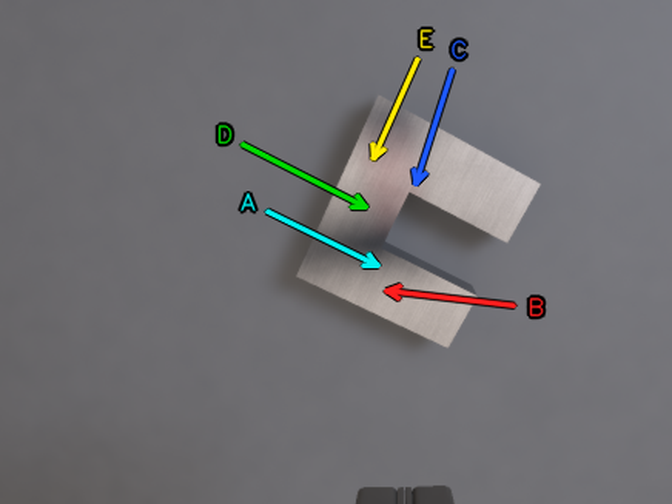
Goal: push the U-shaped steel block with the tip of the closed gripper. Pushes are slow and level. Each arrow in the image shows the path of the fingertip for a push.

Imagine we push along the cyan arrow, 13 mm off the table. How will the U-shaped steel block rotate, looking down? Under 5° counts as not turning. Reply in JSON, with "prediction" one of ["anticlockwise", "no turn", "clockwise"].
{"prediction": "anticlockwise"}
